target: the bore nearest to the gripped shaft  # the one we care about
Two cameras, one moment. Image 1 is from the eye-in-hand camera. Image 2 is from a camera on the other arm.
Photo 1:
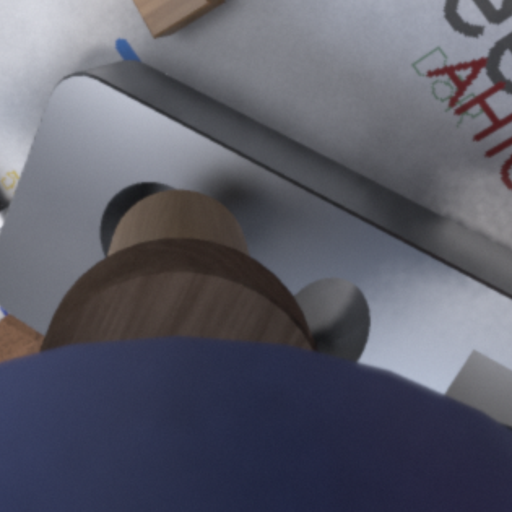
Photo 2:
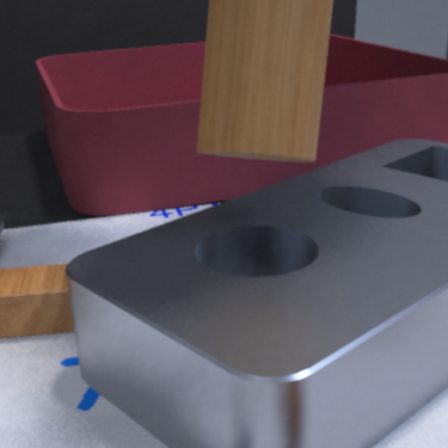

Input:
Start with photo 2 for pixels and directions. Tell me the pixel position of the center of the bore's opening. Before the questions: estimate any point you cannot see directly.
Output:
[256, 249]
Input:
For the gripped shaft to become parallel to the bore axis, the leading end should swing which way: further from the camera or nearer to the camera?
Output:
Further
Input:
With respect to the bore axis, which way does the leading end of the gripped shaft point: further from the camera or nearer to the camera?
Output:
Nearer
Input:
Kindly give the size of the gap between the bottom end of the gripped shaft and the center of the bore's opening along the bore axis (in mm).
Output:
17.8
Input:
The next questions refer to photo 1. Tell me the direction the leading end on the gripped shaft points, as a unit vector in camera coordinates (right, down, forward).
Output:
[0.00, -0.18, 0.98]
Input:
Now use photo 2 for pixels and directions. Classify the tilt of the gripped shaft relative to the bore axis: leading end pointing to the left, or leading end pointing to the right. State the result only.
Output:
Left
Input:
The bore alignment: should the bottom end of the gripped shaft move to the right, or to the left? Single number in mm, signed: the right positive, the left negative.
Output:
0.1
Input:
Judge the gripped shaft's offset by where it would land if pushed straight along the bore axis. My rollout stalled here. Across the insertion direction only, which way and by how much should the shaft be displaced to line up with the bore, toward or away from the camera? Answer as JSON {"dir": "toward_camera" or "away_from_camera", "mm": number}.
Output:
{"dir": "toward_camera", "mm": 13.3}
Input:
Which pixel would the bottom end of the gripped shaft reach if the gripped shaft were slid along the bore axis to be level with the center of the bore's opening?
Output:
[255, 227]
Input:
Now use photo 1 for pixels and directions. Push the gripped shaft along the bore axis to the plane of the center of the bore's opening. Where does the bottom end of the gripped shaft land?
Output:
[205, 227]
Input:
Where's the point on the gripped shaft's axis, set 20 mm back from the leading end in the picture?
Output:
[178, 296]
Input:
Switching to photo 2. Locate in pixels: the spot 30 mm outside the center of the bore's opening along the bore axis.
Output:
[256, 117]
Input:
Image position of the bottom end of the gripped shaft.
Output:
[255, 156]
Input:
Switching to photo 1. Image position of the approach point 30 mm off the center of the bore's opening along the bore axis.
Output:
[97, 293]
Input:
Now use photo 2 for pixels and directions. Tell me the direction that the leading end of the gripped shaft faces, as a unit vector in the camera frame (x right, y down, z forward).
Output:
[-0.08, 0.99, 0.15]
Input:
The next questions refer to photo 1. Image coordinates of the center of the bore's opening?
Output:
[154, 240]
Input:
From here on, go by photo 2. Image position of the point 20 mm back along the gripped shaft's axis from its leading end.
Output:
[264, 68]
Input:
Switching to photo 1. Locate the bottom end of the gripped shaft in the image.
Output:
[178, 255]
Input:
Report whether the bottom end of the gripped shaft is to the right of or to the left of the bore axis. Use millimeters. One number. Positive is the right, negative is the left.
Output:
12.4
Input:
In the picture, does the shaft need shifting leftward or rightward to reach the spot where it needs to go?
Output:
It needs shifting leftward.
